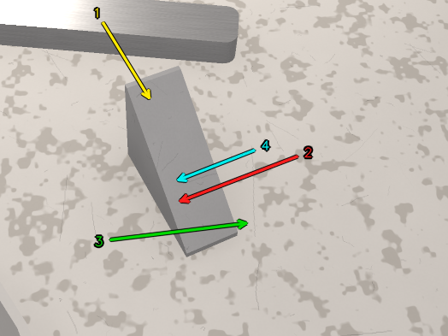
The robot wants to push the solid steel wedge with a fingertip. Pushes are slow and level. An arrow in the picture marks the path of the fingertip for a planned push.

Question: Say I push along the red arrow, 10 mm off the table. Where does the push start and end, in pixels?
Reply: From [297, 156] to [180, 200]

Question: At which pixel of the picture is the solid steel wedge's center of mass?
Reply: [172, 157]

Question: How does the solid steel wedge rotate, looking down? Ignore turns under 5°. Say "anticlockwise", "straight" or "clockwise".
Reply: clockwise
